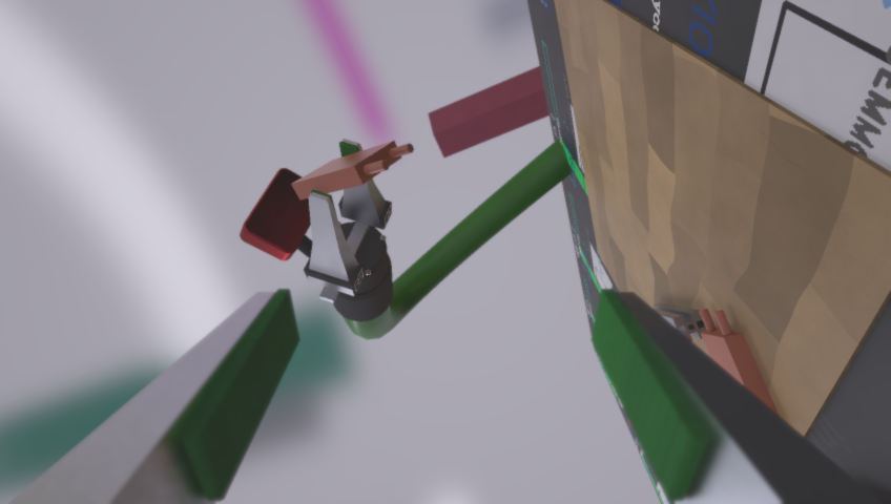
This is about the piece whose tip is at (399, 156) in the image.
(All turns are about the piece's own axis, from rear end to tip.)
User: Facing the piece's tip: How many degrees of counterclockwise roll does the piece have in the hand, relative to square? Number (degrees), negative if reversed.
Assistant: -23

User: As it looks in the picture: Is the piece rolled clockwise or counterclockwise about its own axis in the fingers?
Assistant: Clockwise

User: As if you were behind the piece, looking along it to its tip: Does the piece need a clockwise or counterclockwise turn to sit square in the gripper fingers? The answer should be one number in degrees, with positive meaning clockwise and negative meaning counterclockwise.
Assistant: 23
